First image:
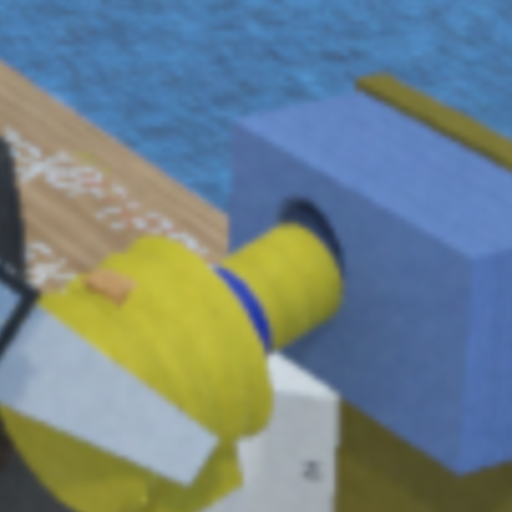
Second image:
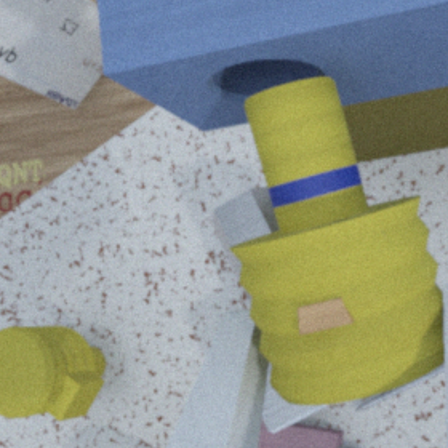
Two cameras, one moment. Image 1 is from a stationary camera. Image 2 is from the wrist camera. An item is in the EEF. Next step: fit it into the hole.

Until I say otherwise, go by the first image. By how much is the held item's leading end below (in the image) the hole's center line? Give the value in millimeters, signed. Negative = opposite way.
1.4
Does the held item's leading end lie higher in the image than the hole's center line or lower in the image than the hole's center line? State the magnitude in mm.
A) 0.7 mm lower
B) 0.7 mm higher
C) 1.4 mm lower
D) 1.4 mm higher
C
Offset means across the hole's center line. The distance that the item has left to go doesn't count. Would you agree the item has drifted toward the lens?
Yes
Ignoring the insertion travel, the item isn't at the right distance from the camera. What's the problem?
It's too close to the camera.
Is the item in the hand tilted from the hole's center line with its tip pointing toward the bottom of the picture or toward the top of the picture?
Up
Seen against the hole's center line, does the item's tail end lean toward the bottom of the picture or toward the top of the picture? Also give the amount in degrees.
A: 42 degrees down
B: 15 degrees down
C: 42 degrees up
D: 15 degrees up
B
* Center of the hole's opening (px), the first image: (306, 259)
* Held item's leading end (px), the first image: (308, 269)
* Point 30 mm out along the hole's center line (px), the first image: (123, 303)
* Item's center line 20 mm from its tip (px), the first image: (198, 336)
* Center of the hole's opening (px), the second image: (267, 82)
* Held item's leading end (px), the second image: (288, 90)
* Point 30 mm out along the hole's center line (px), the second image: (288, 277)
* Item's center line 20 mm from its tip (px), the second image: (324, 218)
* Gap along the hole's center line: 1.9 mm
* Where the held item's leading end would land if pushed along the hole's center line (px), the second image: (287, 77)
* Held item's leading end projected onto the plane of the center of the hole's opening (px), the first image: (320, 266)
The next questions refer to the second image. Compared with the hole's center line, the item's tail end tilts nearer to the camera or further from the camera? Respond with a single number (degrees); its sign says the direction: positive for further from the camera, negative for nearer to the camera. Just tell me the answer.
12
